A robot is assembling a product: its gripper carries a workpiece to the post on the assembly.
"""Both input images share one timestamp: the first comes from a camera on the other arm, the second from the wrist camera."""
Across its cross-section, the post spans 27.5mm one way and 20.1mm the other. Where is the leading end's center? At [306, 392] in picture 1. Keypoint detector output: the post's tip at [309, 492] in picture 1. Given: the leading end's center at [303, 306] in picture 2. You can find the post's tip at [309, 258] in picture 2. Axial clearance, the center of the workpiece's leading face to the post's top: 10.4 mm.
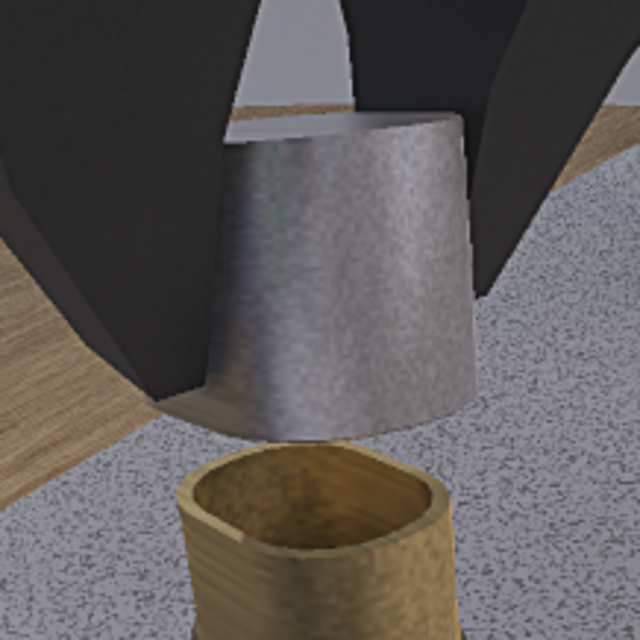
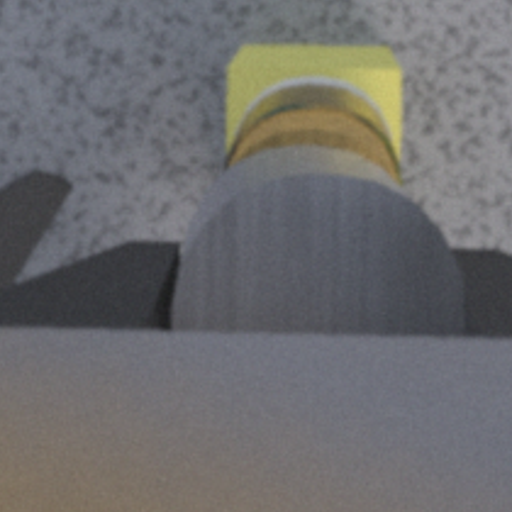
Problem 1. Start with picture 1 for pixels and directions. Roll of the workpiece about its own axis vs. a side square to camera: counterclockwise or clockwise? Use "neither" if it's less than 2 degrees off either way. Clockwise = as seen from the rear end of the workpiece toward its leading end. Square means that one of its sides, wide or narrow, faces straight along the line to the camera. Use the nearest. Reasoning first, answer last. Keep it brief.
Across its leading end, its midline runs from [185, 424] to [414, 364]
Square to the camera, that would run from [168, 405] to [444, 380]
So it's rolled about 33° counterclockwise
Final answer: counterclockwise

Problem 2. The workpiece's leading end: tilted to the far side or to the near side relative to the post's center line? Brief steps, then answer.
Leading end at [306, 392]
20 mm back along its center line: [284, 162]
If it were straight, that would be at [279, 165]
The difference has a component of 3.7 px to the far side
At about 2.1 px/mm, that's 3.7 / 2.1 = 1.8 mm
Its rear end leans asin(1.8 / 20) = 5° that way, so its leading end points to the near side
Final answer: near side

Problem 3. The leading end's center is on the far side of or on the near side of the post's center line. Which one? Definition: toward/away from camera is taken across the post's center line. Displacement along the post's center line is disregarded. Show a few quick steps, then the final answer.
Picture 1: leading end at [306, 392], post at [309, 492]
Picture 2: leading end at [303, 306], post at [309, 258]
Let g be the gap along the axis, d the offset away from picture 1's camera, and s the offset to the right in picture 1
s ≈ 0.8 mm
In picture 1 it looks 8.6 mm out along the axis: 0.91 g + 0.41 d = 8.6
In picture 2 it looks 4.6 mm out along the axis: 0.24 g - 0.83 d + 0.51 s = 4.6
Solving: g = 10.4 mm, d = -2.1 mm
Final answer: near side
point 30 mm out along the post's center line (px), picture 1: [270, 166]
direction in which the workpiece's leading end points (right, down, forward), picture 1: [0.10, 0.93, 0.36]
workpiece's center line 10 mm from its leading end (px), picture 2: [309, 330]
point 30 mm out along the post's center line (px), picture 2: [306, 347]
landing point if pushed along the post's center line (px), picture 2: [305, 278]
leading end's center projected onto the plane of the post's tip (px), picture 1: [318, 500]

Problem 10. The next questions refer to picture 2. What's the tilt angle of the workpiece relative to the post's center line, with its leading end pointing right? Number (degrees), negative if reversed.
-4

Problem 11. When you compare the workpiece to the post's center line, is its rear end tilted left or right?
right
